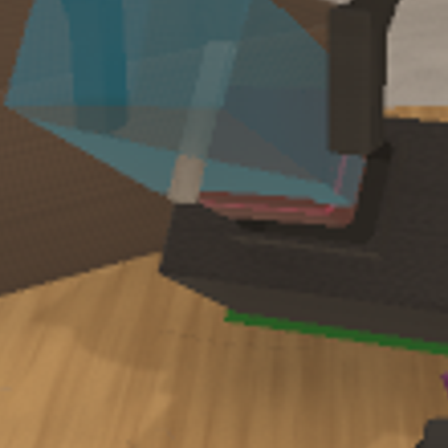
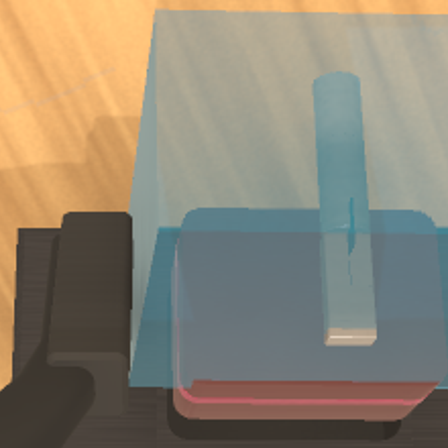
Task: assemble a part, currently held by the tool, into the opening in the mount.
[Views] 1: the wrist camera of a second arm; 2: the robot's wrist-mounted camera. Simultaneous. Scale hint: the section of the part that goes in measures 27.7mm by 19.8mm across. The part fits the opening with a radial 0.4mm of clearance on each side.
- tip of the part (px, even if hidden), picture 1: (296, 171)
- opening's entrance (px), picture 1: (312, 184)
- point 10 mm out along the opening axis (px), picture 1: (293, 168)
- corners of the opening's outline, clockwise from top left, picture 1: (257, 127), (395, 140), (372, 246), (233, 229)
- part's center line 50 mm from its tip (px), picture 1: (153, 66)
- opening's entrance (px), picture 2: (282, 358)
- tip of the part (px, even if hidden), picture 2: (288, 340)
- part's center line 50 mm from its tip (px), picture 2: (383, 165)
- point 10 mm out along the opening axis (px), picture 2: (289, 334)
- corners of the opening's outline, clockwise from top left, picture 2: (166, 280), (393, 280), (402, 440), (167, 439)
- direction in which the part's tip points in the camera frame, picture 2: [-0.04, 0.33, 0.94]
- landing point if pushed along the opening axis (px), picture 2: (282, 359)
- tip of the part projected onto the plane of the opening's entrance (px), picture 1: (312, 184)

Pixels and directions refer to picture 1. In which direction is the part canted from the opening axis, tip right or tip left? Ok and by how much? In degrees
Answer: right, 4°

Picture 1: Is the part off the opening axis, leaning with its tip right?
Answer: yes

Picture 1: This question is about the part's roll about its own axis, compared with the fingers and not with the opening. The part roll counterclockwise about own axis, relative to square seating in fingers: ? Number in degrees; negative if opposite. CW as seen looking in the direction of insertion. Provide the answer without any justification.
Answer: +1

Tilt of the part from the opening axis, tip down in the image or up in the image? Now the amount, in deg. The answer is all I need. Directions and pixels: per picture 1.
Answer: down, 1°

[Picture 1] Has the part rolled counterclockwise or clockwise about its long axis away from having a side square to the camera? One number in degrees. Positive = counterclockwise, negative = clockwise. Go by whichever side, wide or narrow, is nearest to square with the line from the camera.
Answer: +28

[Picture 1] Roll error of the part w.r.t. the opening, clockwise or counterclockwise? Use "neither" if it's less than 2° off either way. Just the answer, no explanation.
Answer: neither

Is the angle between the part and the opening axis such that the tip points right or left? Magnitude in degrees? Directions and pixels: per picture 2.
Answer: left, 4°

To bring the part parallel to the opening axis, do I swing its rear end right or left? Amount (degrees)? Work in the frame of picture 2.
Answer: left, 4°
